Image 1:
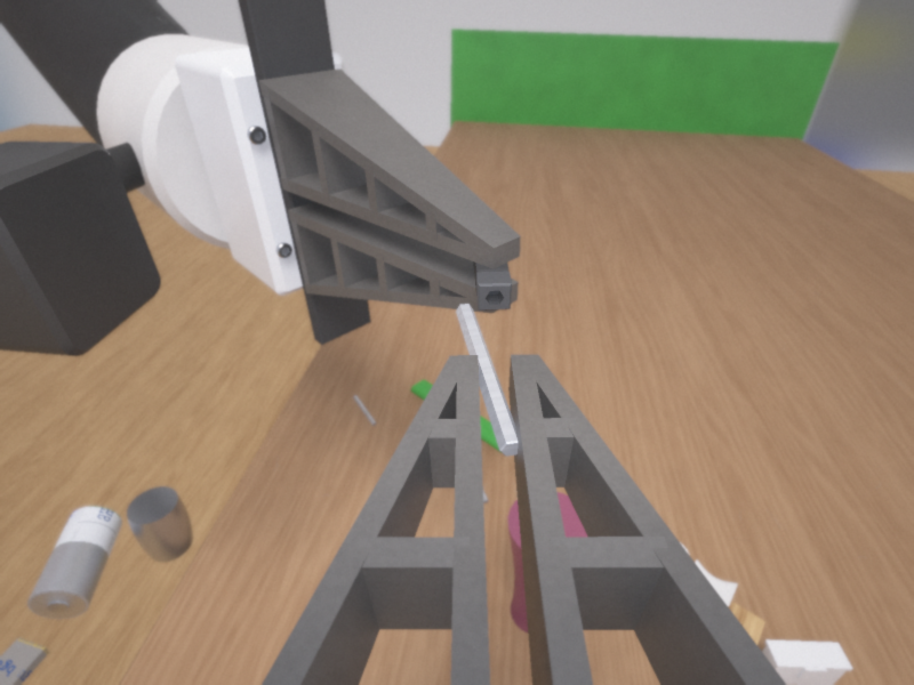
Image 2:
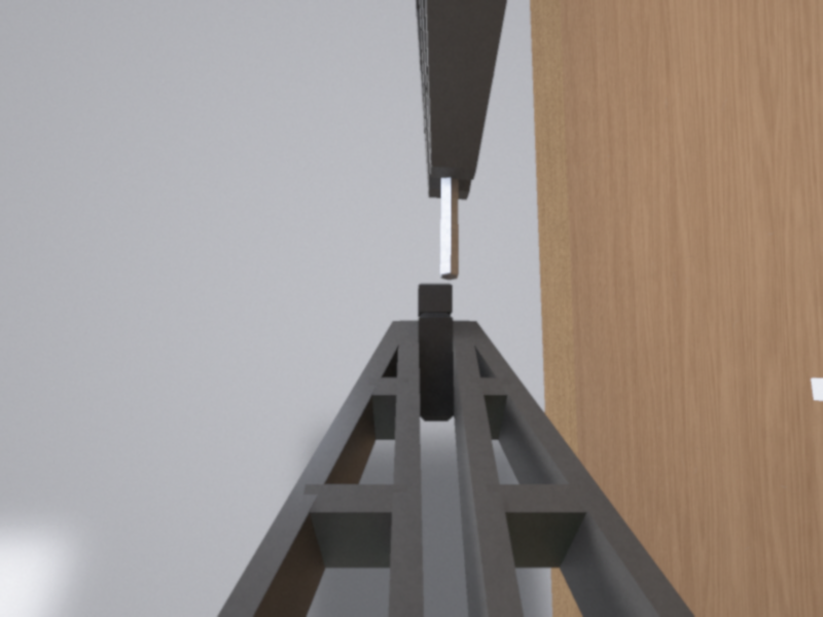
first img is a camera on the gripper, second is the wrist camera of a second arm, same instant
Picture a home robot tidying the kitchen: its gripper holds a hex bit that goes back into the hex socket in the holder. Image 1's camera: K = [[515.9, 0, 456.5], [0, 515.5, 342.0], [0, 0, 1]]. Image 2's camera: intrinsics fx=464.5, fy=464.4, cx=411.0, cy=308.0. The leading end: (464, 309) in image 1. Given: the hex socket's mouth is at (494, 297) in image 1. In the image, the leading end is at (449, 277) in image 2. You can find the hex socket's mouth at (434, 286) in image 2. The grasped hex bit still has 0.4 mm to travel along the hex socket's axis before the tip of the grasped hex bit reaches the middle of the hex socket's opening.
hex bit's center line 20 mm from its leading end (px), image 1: (486, 375)
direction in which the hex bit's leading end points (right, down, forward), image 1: [-0.17, -0.60, 0.78]
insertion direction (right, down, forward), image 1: [-0.02, -0.58, 0.81]
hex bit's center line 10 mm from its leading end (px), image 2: (449, 225)
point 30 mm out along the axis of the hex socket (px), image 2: (433, 135)
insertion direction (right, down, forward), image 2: [0.00, 0.99, -0.16]
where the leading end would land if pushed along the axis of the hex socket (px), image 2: (449, 279)
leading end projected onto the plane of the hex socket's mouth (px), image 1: (464, 308)

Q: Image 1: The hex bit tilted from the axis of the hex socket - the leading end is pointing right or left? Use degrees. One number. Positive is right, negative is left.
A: -9

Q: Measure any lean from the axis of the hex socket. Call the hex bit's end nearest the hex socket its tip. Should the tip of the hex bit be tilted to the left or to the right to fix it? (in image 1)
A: The tip should be tilted to the right.

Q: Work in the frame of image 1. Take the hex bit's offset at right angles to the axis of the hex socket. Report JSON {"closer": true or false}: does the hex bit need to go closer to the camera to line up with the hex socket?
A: {"closer": true}

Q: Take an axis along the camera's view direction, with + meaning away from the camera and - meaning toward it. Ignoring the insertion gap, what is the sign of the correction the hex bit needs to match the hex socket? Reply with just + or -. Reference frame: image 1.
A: -

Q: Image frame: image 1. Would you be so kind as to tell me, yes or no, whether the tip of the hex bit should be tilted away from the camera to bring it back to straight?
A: Yes

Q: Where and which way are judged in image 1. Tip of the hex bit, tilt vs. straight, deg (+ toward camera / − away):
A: 3°

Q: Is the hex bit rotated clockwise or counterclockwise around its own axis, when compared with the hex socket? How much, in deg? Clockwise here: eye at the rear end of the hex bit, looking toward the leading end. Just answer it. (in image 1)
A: 0°
